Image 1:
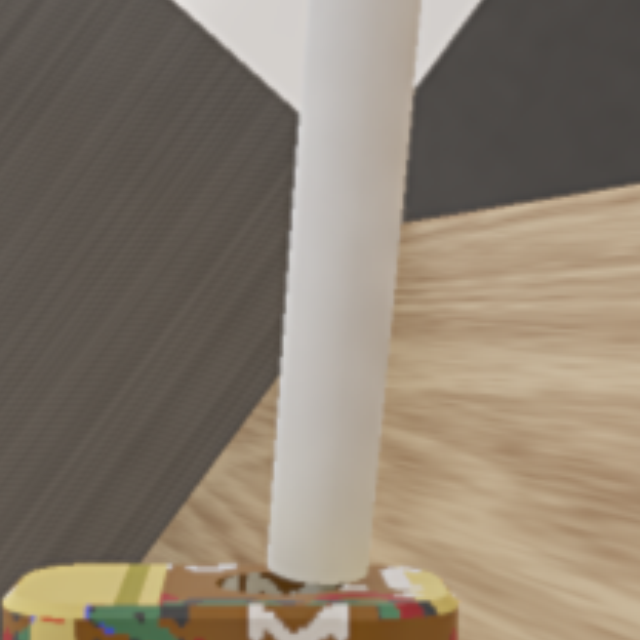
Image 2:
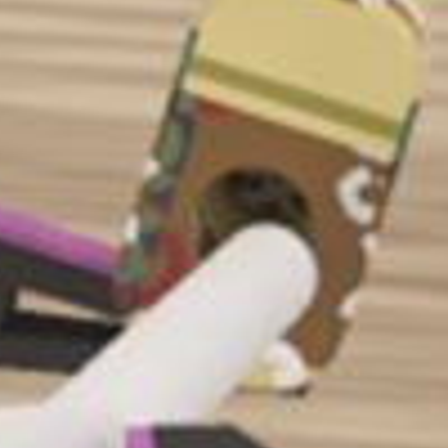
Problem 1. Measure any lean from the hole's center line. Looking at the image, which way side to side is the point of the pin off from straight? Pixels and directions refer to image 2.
Right
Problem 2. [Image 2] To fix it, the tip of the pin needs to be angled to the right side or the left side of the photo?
It needs to be angled to the left side.
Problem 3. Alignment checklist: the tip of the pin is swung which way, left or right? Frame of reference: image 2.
right
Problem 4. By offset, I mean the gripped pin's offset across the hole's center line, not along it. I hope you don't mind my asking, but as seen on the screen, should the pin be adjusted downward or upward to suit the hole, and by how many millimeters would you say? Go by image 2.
Upward, 3.1 mm
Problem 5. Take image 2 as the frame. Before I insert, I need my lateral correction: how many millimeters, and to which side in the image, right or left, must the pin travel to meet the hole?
1.2 mm, left
